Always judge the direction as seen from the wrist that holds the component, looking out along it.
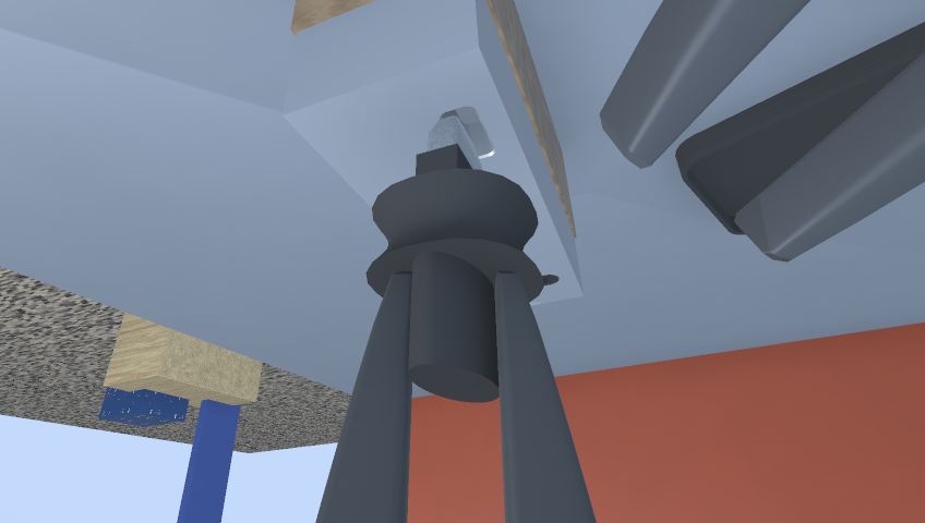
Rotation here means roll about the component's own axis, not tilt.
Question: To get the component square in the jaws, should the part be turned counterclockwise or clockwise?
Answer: Clockwise
